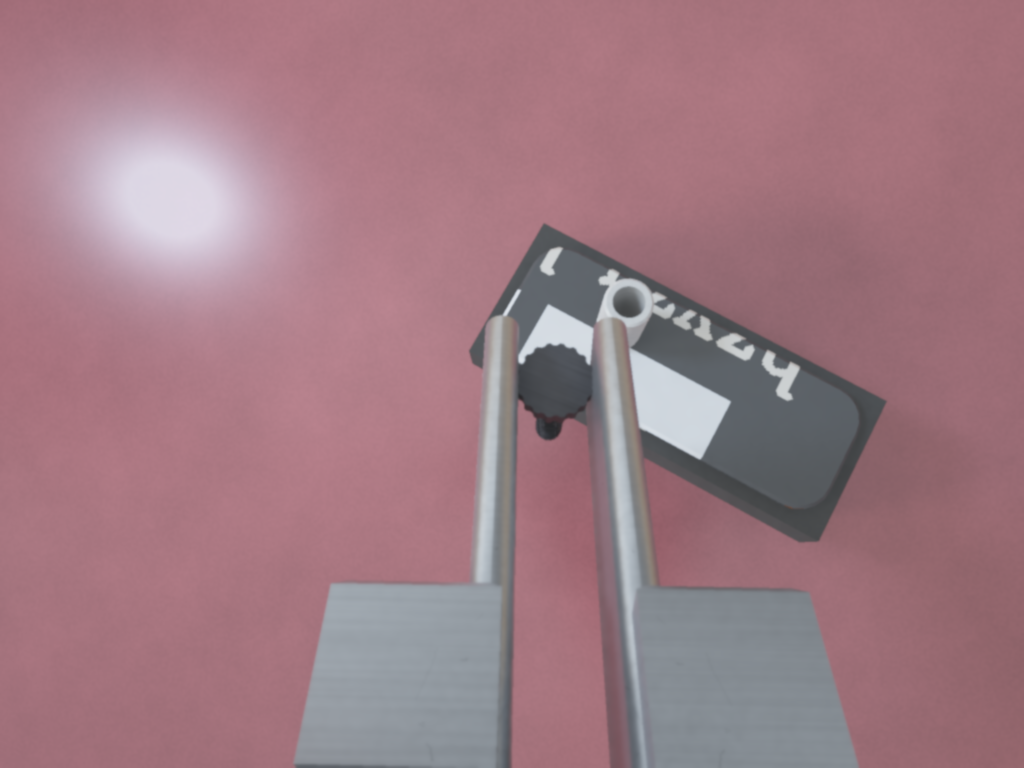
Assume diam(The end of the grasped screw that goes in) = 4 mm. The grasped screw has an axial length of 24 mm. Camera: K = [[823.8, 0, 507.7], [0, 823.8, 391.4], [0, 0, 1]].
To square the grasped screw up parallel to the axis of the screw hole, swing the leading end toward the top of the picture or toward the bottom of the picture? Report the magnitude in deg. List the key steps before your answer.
Leading end at [548, 428]
20 mm back along its center line: [554, 388]
If it were straight, that would be at [552, 404]
The difference has a component of 15.6 px toward the top of the picture
At about 7.79 px/mm, that's 15.6 / 7.79 = 2.0 mm
Its back end leans asin(2.0 / 20) = 6° that way, so its leading end points toward the bottom of the picture
So: up, 6°
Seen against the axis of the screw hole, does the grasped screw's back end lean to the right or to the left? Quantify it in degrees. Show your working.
Leading end at [548, 428]
20 mm back along its center line: [554, 388]
If it were straight, that would be at [552, 404]
The difference has a component of 1.6 px to the right
At about 7.94 px/mm, that's 1.6 / 7.94 = 0.2 mm
Its back end leans asin(0.2 / 20) = 1° that way, so its leading end points to the left
So: right, 1°
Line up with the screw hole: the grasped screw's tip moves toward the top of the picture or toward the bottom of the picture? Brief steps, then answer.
Leading end at [548, 428], screw hole at [629, 302]
Gap along the axis ≈ 6.2 mm
Pushed straight in, it lands at [547, 434]
Its miss has a component of 131.6 px toward the bottom of the picture
Scale that way ≈ 6.12 px/mm
Offset = 131.6 / 6.12 = 21.5 mm
So: up
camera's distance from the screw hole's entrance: 13.5 cm
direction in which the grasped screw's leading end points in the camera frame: [0.01, 0.29, 0.96]
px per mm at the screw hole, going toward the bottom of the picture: 5.9
